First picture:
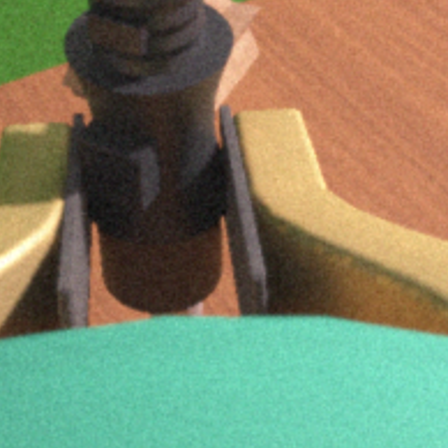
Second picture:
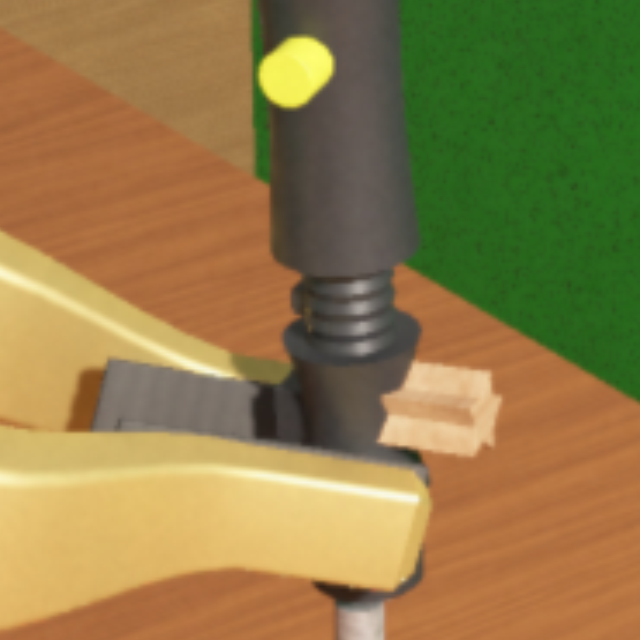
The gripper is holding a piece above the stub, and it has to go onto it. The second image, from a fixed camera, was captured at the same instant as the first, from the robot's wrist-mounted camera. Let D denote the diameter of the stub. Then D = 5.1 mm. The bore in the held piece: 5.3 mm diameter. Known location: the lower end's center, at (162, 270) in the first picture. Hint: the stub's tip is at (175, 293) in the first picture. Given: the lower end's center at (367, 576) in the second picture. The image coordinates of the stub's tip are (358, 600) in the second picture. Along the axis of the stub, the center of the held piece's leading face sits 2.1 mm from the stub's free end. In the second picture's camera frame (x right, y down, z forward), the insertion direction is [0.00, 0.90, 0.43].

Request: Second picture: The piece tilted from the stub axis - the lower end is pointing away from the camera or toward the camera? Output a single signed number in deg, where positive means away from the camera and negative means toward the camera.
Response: 0
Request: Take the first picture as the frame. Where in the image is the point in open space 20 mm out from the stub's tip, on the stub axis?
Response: (169, 130)
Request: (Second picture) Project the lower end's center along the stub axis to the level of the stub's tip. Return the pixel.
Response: (368, 594)
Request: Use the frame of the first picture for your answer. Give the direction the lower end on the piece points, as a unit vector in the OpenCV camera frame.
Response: [0.00, 0.76, 0.65]
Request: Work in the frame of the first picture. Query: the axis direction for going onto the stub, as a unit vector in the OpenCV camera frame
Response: [0.00, 0.79, 0.61]
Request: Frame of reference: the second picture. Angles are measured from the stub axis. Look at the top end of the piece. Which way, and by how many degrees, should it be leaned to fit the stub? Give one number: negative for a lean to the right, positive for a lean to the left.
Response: -3°
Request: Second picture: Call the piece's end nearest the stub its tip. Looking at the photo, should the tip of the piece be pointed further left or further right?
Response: It should be pointed further left.
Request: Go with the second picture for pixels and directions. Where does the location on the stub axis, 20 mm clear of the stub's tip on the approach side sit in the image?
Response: (356, 426)
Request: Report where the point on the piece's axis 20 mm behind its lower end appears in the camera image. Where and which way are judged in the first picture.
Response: (153, 110)
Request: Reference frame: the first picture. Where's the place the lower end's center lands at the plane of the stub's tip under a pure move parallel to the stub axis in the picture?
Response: (163, 285)
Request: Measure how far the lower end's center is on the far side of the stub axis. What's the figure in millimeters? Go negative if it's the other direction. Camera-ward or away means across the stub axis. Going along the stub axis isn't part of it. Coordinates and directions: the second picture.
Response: 1.3
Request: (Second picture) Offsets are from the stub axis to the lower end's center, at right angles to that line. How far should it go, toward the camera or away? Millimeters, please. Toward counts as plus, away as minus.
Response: +1.3 mm
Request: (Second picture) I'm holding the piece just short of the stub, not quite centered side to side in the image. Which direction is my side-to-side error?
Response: Rightward.
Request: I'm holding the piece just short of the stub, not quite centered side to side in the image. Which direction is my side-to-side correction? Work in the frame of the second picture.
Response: Leftward.
